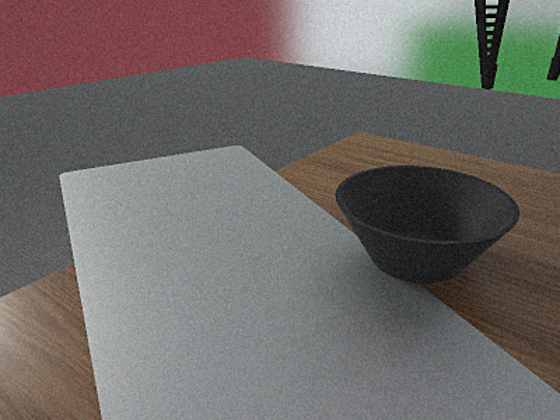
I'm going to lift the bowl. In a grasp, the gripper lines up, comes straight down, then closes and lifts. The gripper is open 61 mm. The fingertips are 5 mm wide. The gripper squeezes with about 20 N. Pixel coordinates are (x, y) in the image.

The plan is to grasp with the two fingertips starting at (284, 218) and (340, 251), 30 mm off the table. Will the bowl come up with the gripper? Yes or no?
No
